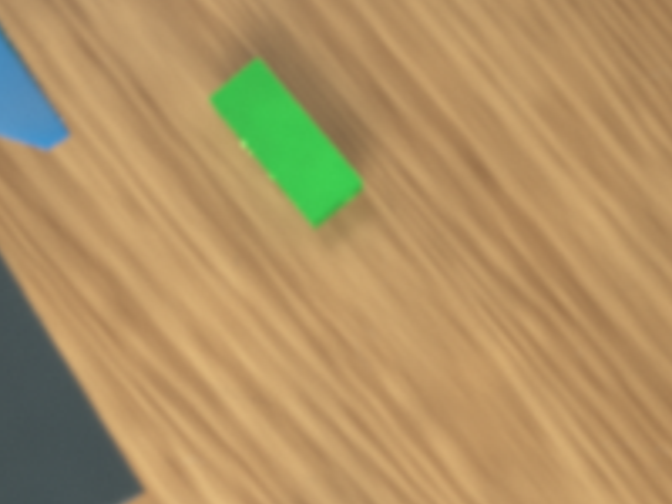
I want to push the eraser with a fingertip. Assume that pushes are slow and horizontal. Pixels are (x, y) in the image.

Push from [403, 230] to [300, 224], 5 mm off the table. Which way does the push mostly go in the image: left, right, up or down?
left

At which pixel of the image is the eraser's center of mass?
[287, 144]

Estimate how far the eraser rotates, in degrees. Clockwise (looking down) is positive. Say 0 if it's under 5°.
19
